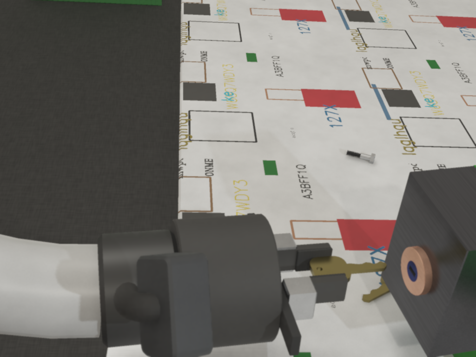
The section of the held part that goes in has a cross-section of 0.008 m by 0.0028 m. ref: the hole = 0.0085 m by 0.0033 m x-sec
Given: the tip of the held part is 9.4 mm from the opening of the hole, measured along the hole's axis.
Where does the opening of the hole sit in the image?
(412, 271)
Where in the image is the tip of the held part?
(385, 265)
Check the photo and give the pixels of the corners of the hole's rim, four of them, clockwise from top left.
(410, 264), (415, 274), (414, 277), (408, 268)
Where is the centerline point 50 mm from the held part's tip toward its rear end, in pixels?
(315, 271)
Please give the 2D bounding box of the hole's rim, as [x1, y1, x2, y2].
[408, 264, 415, 277]
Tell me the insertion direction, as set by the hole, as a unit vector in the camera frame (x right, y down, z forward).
[0.97, -0.09, 0.23]
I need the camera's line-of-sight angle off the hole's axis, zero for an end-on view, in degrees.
63 deg
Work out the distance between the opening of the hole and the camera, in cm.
45.7 cm
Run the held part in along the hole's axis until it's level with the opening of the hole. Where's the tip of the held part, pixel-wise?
(398, 264)
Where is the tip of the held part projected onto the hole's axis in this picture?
(399, 272)
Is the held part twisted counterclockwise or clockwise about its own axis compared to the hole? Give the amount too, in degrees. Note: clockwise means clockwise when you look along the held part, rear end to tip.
Can't tell exactly from this view: probably between 28 deg clockwise and 11 deg counterclockwise. I'd look again from closer, or from another side.
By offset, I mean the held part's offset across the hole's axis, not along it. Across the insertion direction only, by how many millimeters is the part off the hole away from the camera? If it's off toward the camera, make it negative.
+18 mm
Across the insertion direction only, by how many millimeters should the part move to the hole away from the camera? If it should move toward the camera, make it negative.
-18 mm
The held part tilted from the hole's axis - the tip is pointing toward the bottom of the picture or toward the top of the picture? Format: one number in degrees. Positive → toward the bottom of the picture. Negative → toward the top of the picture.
2
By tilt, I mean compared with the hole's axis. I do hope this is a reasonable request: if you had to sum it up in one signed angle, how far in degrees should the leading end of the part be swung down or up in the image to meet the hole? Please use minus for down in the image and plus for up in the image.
+2°
